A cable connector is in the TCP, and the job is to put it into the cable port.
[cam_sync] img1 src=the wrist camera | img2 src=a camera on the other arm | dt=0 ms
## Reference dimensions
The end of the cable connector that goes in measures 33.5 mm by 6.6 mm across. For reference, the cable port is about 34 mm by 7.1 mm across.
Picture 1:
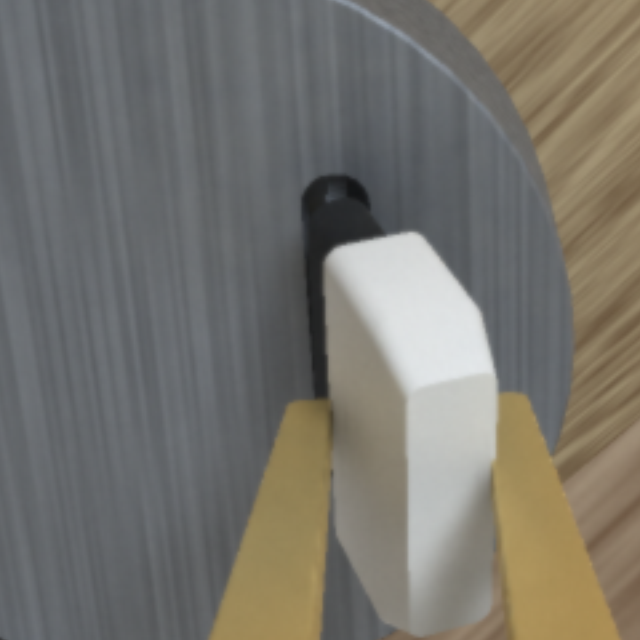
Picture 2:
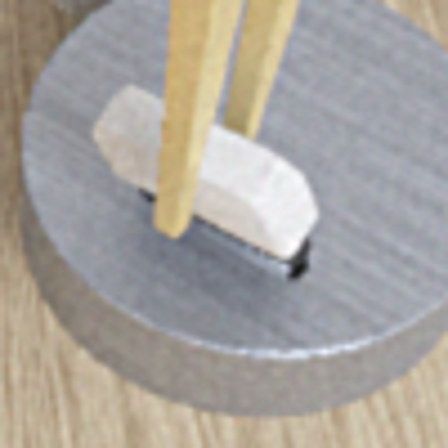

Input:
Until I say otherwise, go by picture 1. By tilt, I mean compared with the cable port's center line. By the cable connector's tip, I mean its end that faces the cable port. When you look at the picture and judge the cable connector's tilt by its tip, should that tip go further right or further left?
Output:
The tip should go further right.

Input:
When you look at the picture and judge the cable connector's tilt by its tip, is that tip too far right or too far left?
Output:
The tip is too far left.

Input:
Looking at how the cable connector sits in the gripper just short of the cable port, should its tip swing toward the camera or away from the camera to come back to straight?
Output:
Its tip should swing 6° away from the camera.
